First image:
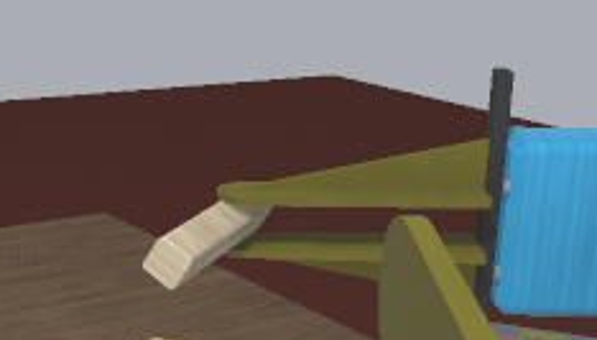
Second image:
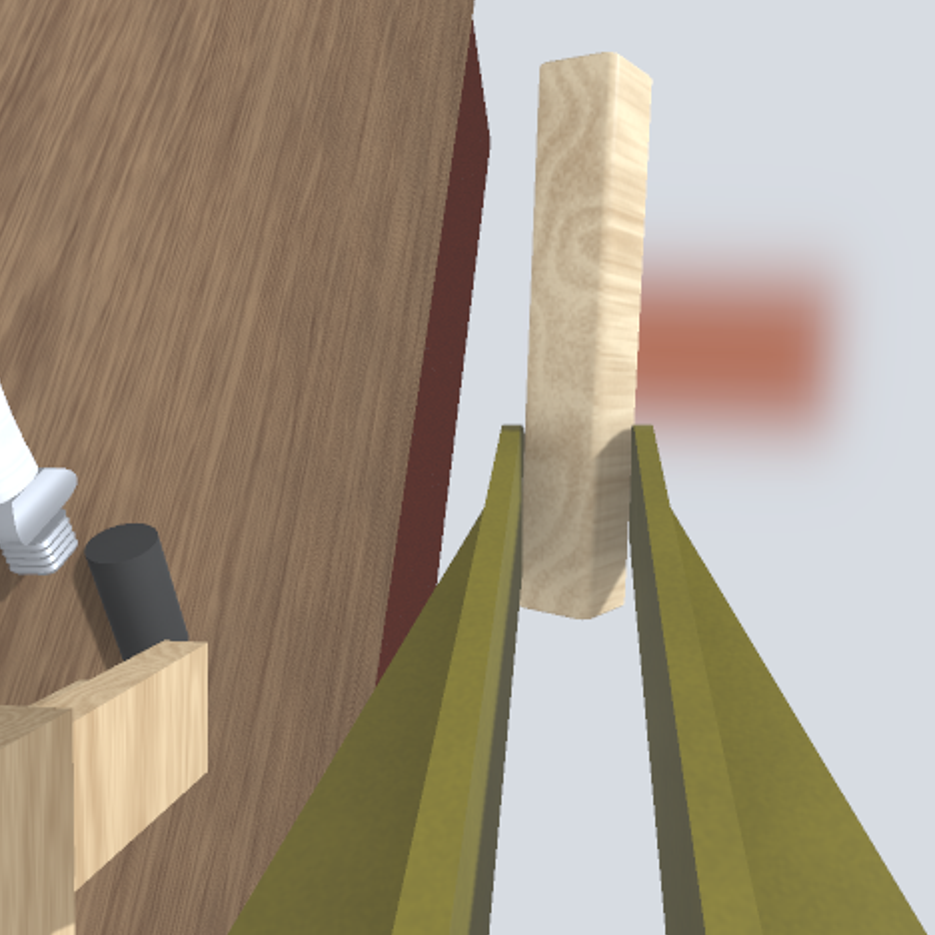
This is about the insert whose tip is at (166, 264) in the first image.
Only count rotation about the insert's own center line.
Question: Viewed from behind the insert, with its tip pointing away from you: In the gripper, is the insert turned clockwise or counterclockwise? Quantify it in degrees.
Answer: 31 degrees counterclockwise
